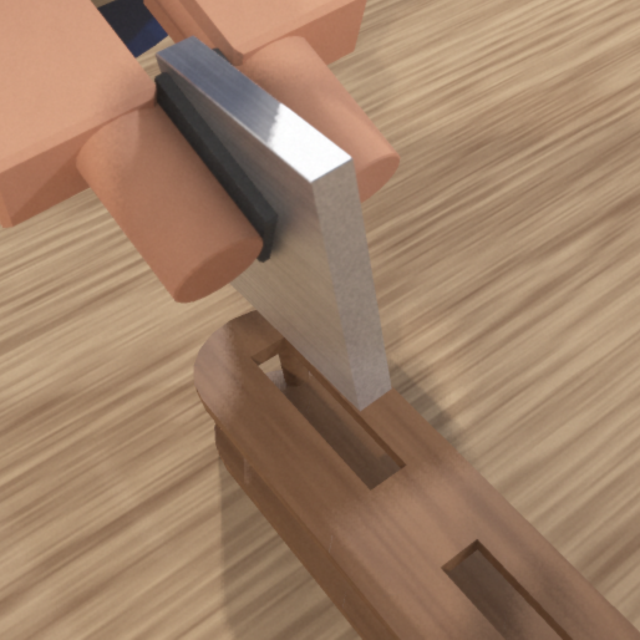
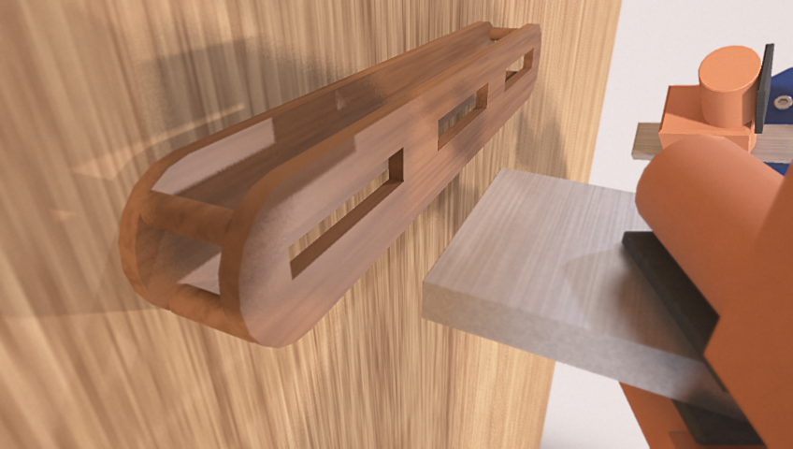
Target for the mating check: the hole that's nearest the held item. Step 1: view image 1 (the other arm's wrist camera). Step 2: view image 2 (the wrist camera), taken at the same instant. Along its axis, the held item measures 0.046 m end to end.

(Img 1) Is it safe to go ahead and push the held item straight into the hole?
Yes. It's lined up and straight, so guide it straight in.
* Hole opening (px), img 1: (324, 408)
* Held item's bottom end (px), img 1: (306, 333)
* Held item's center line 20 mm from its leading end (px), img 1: (284, 247)
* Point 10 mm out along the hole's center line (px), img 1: (317, 372)
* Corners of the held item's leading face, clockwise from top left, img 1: (229, 283), (259, 265), (391, 389), (360, 412)
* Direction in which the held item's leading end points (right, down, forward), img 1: [0.02, 0.68, 0.73]
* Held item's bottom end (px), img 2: (467, 230)
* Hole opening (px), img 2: (356, 203)
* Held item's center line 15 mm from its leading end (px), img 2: (566, 254)
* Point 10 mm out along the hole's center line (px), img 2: (409, 215)
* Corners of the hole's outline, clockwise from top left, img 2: (285, 236), (403, 146), (403, 181), (292, 280)
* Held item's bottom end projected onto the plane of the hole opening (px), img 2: (355, 206)
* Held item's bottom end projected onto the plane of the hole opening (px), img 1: (322, 409)
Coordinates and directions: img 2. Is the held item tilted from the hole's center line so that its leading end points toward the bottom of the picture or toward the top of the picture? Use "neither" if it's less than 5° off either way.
neither
